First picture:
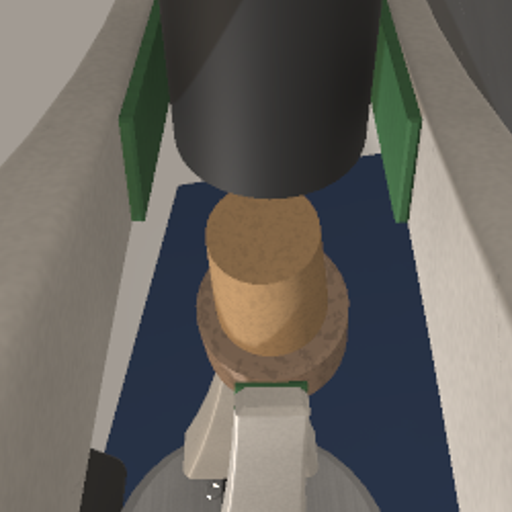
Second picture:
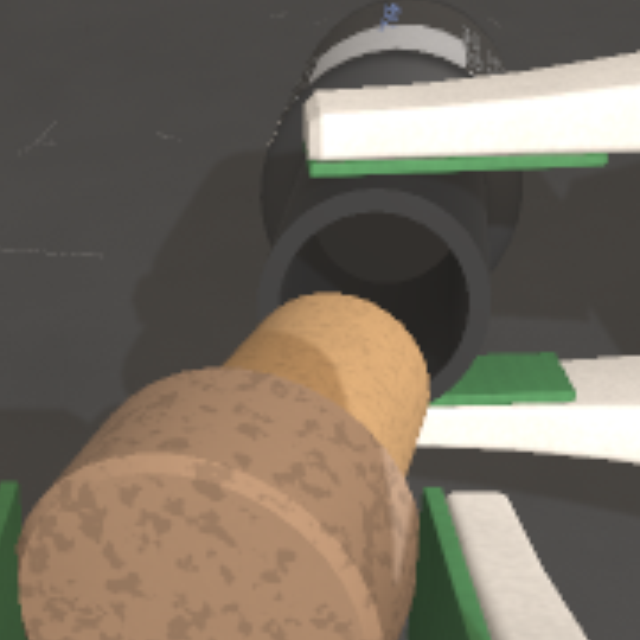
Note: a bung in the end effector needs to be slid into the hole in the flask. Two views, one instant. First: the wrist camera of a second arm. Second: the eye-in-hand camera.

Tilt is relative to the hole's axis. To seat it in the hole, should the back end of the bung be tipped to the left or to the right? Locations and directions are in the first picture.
left
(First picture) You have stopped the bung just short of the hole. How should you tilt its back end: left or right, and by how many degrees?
Left, 3°
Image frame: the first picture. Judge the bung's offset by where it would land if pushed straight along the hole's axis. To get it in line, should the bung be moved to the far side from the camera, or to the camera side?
To the camera side, 2.5 mm.
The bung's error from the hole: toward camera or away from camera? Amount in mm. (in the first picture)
Away from camera, 2.5 mm.
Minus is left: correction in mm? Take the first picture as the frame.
1.2 mm
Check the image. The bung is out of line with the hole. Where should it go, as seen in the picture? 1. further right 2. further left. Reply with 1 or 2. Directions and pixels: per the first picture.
1
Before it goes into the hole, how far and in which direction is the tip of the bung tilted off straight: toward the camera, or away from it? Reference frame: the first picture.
10° toward the camera
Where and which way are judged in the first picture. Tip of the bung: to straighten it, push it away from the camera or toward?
Away
